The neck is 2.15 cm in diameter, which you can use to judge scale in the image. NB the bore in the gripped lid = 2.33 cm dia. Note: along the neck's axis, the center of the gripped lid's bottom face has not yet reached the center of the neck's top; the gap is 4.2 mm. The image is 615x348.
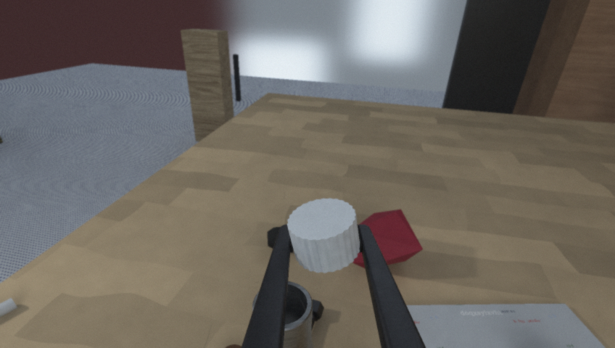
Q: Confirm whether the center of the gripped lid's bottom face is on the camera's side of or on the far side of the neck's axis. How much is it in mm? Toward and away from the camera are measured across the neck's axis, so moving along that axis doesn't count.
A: Far side, 25.3 mm

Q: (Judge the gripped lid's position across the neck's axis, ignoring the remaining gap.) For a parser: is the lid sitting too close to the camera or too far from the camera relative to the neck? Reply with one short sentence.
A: It is too far from the camera.

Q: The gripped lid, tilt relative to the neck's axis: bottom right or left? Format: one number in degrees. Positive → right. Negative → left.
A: 12.2

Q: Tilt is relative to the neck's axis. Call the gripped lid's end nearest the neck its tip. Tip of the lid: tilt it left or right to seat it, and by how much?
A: Left by 12.2°
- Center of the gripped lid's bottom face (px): x=327, y=248
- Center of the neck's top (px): x=282, y=302
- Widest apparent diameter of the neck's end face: 58 px
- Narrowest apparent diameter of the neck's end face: 47 px
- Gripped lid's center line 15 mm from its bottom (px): x=321, y=219
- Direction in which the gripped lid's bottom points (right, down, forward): [0.18, 0.87, 0.45]
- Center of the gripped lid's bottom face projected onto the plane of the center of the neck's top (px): x=326, y=256
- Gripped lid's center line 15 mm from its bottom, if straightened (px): x=329, y=219
